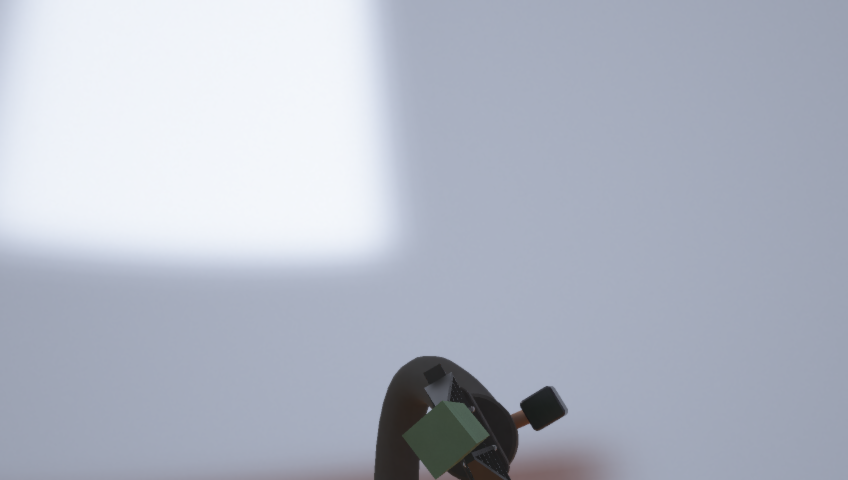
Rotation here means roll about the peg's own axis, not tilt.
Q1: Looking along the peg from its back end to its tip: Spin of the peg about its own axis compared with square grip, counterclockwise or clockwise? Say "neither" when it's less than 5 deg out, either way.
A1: Clockwise
